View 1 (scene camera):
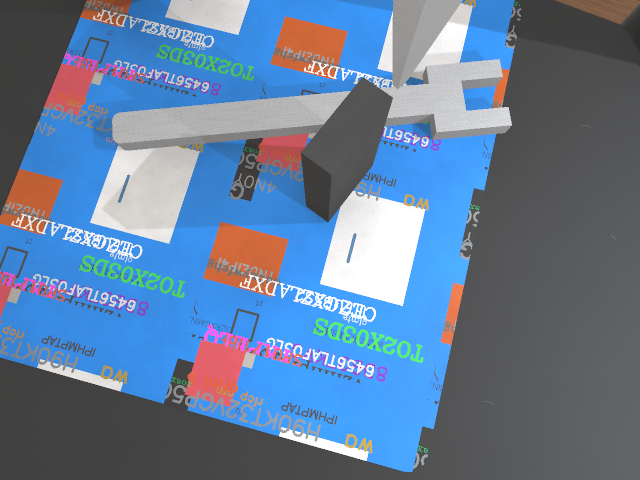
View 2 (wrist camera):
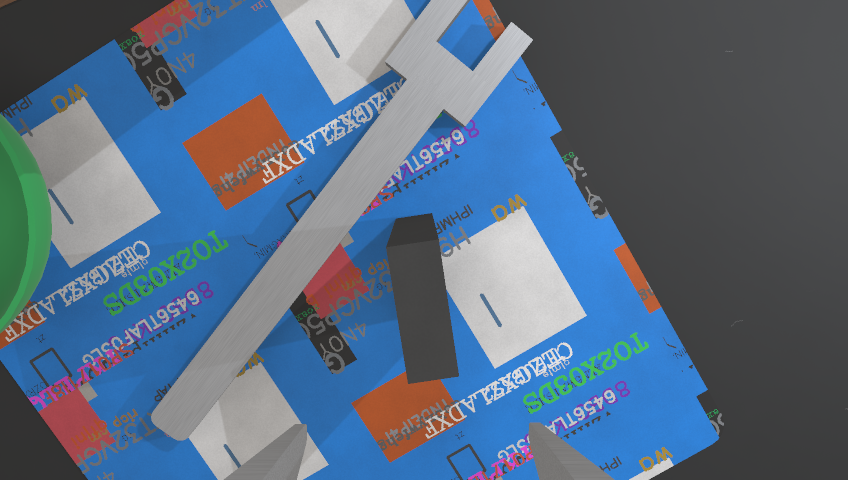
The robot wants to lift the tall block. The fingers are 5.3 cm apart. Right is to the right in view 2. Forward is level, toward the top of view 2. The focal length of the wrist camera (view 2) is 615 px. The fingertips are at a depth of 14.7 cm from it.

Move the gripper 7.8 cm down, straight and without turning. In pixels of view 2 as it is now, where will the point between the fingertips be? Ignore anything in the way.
(417, 335)

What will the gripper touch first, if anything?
Nothing
